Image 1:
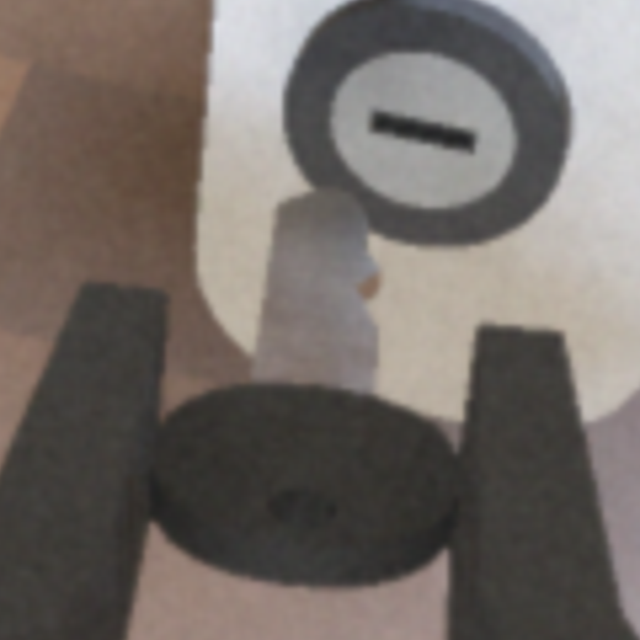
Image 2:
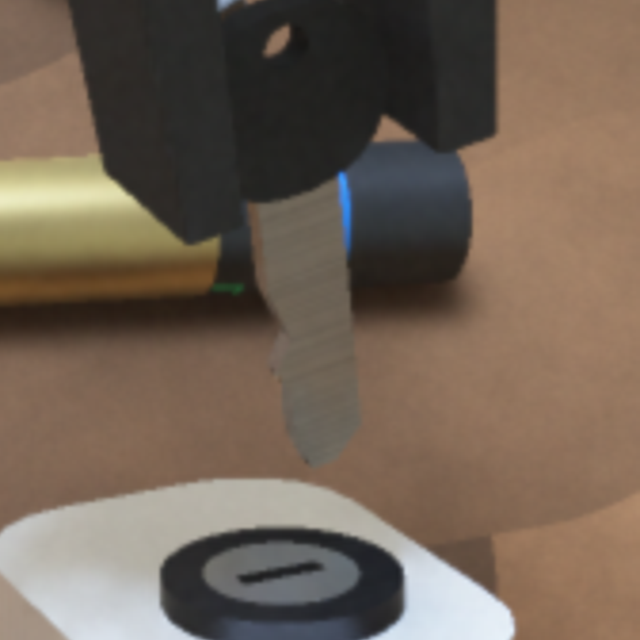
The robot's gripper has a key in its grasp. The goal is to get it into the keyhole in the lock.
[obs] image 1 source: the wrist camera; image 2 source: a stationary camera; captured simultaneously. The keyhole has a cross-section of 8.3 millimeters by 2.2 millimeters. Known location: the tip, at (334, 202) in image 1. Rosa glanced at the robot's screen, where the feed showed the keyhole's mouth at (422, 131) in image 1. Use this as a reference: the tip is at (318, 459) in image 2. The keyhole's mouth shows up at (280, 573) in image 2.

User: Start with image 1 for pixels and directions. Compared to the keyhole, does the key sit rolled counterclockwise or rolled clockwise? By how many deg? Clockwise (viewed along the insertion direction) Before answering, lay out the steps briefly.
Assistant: Across its tip, its midline runs from (317, 200) to (350, 203)
Matched to the keyhole, that would run from (317, 199) to (350, 204)
So it's rolled about 2° counterclockwise
Answer: Counterclockwise, 2°

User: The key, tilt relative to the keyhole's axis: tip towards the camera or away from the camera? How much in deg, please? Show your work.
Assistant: Tip at (334, 202)
30 mm back along its center line: (312, 409)
If it were straight, that would be at (225, 473)
The difference has a component of 79.6 px towards the camera
At about 11.5 px/mm, that's 79.6 / 11.5 = 6.9 mm
Its rear end leans asin(6.9 / 30) = 13° that way, so its tip points away from the camera
Answer: Away, 13°

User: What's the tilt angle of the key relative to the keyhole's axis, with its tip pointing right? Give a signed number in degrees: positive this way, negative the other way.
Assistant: -7

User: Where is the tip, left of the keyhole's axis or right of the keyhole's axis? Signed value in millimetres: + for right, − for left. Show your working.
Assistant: Tip at (334, 202), keyhole at (422, 131)
Gap along the axis ≈ 10.4 mm
Pushed straight in, it lands at (365, 122)
Its miss has a component of 56.2 px left
Scale that way ≈ 13.28 px/mm
Offset = 56.2 / 13.28 = 4.2 mm
Answer: -4.2
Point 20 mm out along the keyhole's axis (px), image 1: (364, 291)
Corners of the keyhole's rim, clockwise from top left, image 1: (370, 108), (478, 131), (474, 154), (367, 131)
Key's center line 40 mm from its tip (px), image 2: (281, 82)
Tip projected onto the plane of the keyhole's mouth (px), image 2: (322, 563)

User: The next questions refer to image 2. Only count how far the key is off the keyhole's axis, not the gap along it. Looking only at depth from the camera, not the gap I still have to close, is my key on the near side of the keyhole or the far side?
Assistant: It's on the far side.
